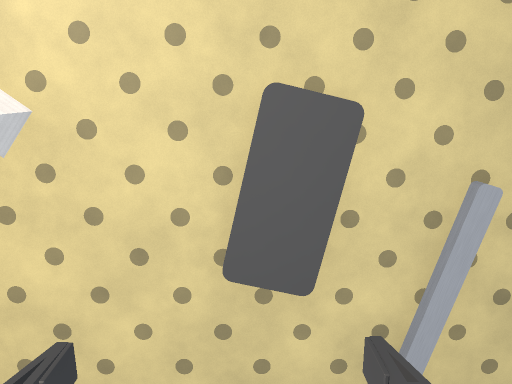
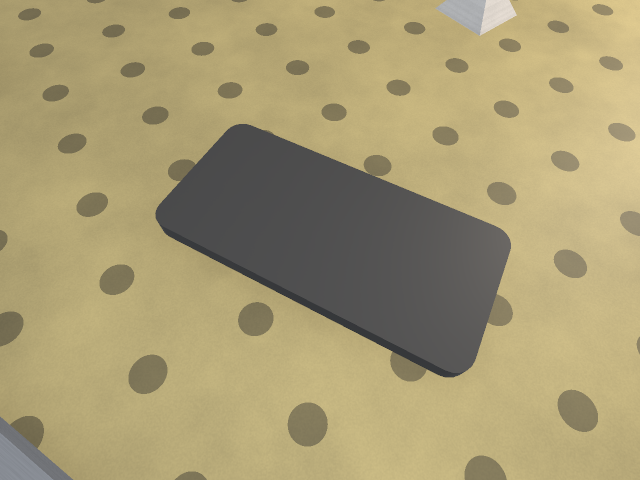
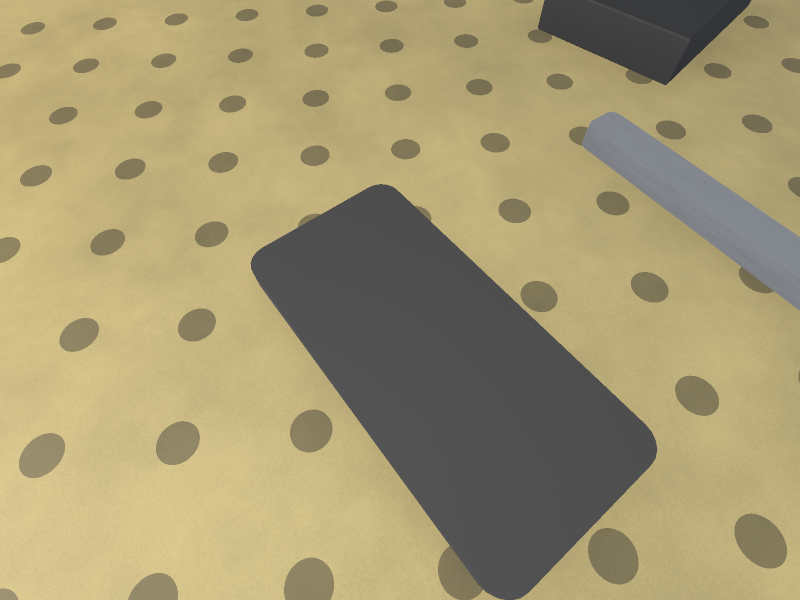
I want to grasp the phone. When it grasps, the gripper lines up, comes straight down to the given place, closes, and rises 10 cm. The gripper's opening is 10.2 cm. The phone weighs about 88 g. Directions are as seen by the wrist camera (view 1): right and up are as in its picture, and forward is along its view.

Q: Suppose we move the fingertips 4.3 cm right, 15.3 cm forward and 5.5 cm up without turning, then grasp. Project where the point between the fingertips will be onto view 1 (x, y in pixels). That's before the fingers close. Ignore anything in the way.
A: [295, 196]

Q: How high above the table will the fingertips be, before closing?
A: 0.6 cm

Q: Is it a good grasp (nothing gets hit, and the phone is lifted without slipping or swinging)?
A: Yes.

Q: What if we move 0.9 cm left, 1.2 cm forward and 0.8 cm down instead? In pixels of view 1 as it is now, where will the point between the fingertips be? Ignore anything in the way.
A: [201, 364]

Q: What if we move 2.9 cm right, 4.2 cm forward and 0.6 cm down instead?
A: [291, 330]

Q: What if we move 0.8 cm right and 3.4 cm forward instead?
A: [246, 323]

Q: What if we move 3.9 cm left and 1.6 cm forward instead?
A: [128, 338]

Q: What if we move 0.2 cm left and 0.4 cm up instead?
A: [216, 345]

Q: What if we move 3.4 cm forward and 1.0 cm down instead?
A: [228, 344]

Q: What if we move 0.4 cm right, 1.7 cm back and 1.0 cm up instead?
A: [228, 349]
